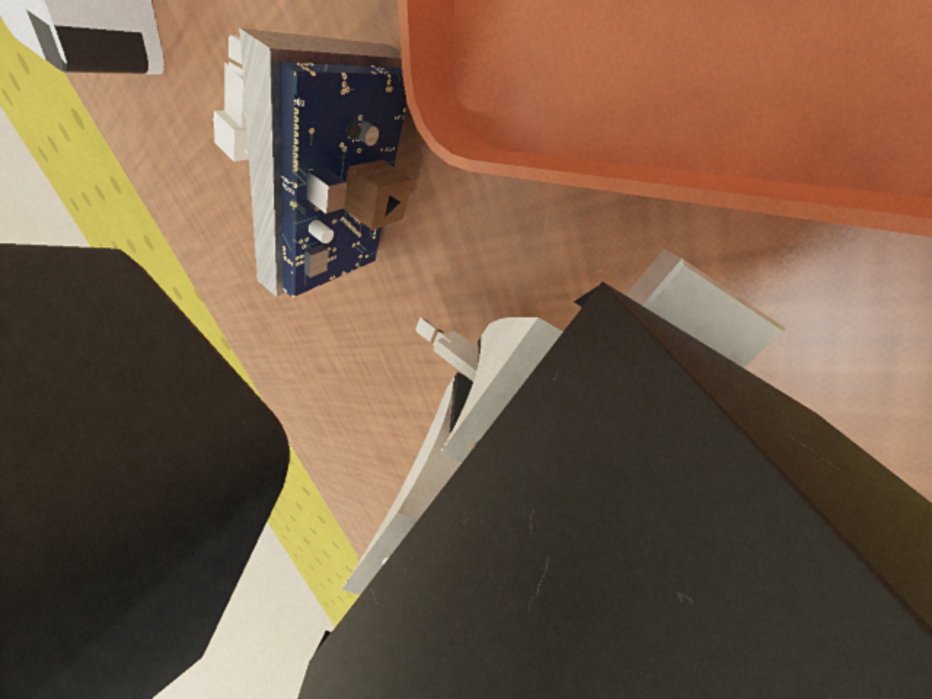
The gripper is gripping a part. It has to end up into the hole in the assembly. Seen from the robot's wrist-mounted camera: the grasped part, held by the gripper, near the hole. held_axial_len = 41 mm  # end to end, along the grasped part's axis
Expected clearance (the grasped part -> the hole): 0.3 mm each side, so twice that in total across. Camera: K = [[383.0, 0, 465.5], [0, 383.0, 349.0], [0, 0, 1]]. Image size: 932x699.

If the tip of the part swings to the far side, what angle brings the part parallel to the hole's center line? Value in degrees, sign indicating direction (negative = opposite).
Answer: -3.5

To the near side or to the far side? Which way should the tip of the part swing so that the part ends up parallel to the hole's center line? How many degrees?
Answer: 3.5° to the near side

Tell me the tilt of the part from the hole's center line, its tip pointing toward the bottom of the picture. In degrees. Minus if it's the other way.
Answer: 0.8

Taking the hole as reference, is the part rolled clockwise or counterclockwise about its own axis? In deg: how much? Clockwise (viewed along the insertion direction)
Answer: Hard to tell from this view: probably between 27.0° clockwise and 3.0° counterclockwise. A closer look or another angle would help.

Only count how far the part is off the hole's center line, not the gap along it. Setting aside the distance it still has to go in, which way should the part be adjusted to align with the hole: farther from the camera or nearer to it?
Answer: Nearer

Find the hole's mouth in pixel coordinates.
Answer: (392, 204)

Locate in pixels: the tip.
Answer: (420, 322)

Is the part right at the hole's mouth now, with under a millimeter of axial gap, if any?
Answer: No

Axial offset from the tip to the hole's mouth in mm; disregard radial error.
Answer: 21.4 mm

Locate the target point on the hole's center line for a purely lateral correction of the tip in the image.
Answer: (447, 244)

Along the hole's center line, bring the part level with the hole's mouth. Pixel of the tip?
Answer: (374, 286)
